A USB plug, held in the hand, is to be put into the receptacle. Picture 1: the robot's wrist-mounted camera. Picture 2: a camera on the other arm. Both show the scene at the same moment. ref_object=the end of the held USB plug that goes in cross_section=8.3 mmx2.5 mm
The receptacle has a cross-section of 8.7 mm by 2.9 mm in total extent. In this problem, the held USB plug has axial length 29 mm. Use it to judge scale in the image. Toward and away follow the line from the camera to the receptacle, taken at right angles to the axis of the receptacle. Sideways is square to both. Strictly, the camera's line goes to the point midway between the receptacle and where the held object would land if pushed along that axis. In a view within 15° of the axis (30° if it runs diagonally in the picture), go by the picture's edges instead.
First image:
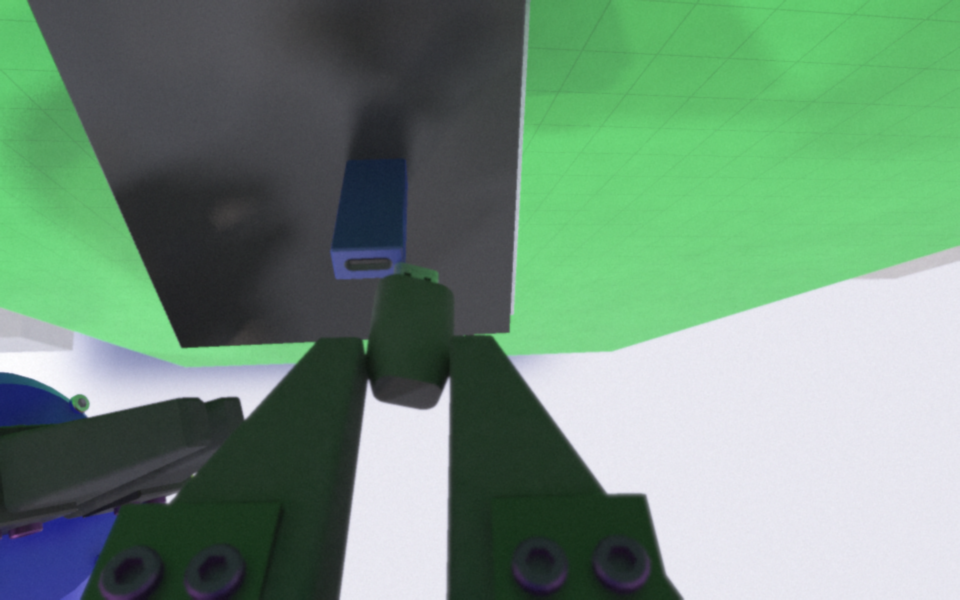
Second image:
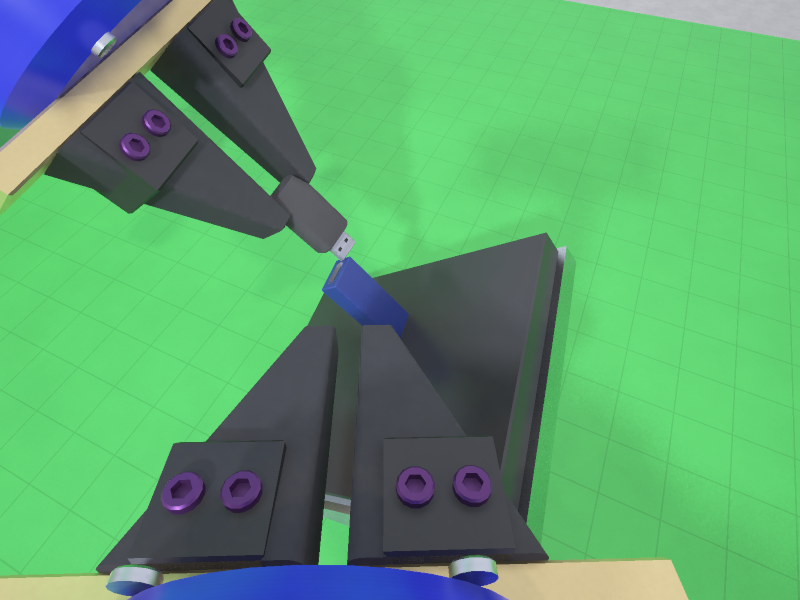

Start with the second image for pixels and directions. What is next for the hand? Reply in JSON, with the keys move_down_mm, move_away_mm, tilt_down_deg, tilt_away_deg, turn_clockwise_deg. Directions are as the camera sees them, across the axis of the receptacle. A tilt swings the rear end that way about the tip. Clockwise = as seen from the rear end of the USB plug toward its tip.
{"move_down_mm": 7.8, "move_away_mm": -3.9, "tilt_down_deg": -2, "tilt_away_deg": 1, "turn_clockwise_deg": -19}
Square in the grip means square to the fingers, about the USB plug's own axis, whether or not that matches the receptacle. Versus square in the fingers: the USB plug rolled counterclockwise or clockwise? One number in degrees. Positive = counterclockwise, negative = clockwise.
-19
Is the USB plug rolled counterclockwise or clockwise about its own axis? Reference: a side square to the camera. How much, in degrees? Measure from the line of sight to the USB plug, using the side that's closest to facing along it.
Counterclockwise, 19°
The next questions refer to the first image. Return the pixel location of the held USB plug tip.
[416, 270]
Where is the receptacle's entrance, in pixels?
[368, 264]
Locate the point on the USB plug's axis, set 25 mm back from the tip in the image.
[408, 372]
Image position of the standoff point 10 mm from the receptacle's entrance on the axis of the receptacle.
[364, 301]
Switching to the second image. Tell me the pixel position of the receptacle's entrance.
[335, 272]
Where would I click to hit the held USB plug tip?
[348, 251]
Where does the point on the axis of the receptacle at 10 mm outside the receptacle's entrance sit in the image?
[313, 252]
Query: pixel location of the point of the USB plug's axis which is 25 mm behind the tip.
[290, 197]
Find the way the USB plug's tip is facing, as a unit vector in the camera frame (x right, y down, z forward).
[0.61, 0.56, 0.56]
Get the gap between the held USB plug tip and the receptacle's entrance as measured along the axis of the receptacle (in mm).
0.3 mm
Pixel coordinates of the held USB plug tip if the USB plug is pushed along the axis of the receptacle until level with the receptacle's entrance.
[348, 251]
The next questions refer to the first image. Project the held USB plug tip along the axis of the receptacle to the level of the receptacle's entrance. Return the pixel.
[416, 269]
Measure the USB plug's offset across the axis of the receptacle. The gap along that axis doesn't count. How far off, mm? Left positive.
-8.7 mm
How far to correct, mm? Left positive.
8.7 mm
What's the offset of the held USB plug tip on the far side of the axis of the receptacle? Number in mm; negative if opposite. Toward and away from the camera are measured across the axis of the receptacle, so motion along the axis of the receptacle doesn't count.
+0.5
